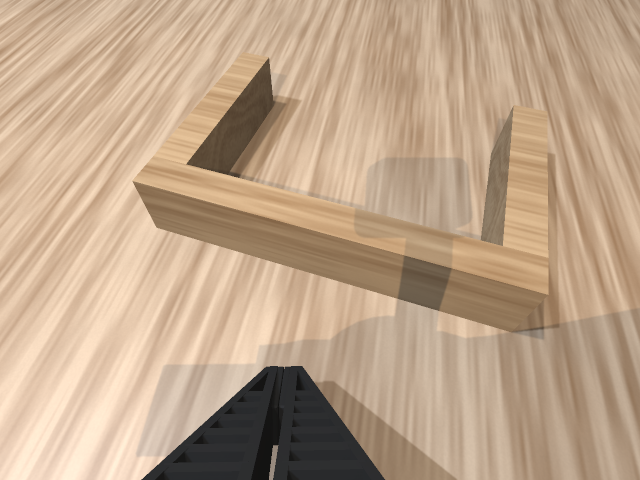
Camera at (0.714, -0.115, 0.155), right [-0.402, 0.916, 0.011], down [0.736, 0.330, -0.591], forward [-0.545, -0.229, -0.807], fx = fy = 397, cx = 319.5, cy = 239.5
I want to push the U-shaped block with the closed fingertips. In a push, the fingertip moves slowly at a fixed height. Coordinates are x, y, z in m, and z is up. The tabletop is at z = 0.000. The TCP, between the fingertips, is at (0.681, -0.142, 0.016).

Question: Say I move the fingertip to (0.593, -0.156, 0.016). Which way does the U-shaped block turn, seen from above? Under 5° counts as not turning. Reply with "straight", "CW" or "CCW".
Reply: straight
